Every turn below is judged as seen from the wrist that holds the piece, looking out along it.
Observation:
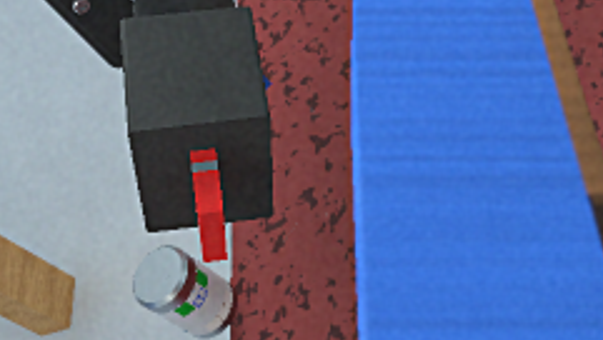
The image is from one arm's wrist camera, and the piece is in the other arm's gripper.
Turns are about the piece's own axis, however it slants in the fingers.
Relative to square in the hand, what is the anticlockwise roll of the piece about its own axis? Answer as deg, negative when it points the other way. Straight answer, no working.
26
